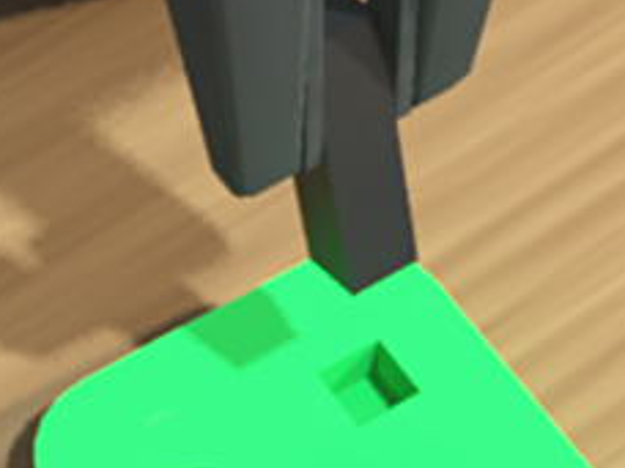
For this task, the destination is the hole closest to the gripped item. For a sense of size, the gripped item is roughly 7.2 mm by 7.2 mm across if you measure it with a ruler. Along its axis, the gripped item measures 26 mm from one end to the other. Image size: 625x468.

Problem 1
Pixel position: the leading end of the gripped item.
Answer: [363, 260]

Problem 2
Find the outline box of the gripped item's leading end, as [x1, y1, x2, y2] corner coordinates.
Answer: [309, 224, 418, 297]

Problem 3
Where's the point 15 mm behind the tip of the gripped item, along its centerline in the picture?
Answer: [339, 125]

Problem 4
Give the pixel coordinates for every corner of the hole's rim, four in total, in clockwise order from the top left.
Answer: [316, 373], [379, 338], [422, 392], [358, 427]

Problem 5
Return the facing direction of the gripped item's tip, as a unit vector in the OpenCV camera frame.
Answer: [0.17, 0.68, 0.71]

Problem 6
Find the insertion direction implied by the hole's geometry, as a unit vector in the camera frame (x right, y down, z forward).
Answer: [0.02, 0.47, 0.88]

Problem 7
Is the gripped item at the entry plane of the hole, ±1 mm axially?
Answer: no

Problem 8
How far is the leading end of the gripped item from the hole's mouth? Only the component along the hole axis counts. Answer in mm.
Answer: 20.8 mm

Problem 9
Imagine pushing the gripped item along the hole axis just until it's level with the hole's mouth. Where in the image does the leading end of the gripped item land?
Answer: [358, 383]

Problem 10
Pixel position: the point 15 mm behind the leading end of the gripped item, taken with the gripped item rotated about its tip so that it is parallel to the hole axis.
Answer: [368, 156]

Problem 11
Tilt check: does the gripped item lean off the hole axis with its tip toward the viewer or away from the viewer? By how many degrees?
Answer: 15 deg toward

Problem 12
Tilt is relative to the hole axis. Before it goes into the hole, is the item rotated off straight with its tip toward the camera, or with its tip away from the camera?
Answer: It's rotated with its tip toward the camera.

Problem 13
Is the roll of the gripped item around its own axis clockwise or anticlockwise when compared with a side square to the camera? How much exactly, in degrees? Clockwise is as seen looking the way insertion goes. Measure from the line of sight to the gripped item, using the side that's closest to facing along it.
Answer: 28 deg anticlockwise

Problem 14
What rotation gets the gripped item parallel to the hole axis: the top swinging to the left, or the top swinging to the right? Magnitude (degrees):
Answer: 10 deg right

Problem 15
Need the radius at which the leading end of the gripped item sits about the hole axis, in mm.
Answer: 1.0
